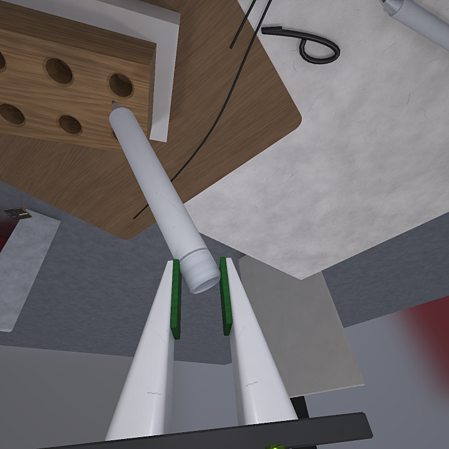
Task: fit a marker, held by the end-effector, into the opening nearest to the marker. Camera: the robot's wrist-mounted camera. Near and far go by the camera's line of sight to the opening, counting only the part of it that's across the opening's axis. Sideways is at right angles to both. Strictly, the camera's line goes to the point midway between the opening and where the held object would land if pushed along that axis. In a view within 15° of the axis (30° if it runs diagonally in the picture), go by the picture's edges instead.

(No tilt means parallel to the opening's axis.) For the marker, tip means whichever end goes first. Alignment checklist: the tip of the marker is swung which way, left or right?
left
